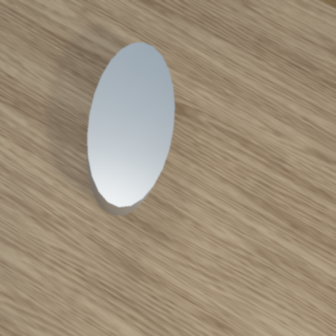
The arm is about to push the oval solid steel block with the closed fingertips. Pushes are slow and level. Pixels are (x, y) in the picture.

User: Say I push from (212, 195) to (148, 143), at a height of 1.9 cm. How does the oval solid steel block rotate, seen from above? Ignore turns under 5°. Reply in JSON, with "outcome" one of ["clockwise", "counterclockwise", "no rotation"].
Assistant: {"outcome": "no rotation"}
